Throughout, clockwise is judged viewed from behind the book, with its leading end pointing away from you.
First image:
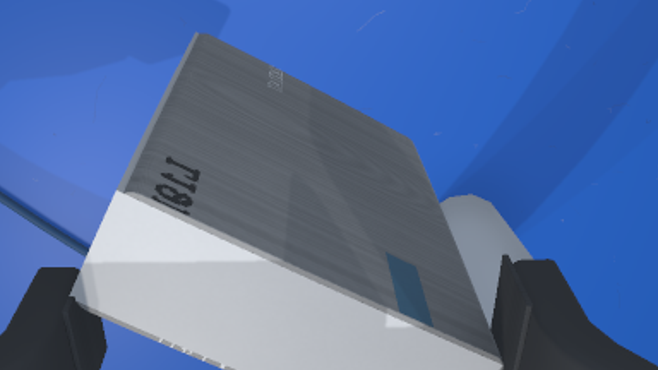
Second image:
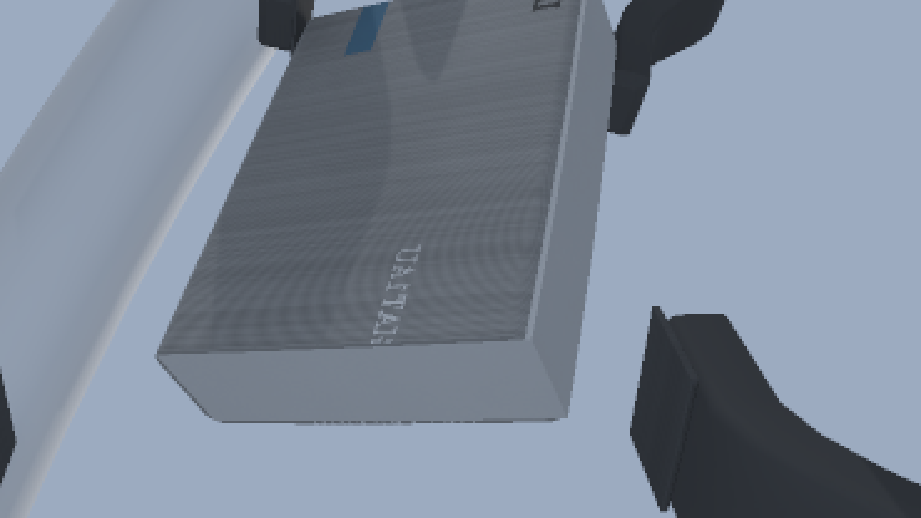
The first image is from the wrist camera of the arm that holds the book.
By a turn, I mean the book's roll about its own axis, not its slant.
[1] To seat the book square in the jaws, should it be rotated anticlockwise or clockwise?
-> Anticlockwise

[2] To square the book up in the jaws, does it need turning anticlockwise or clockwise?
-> Anticlockwise
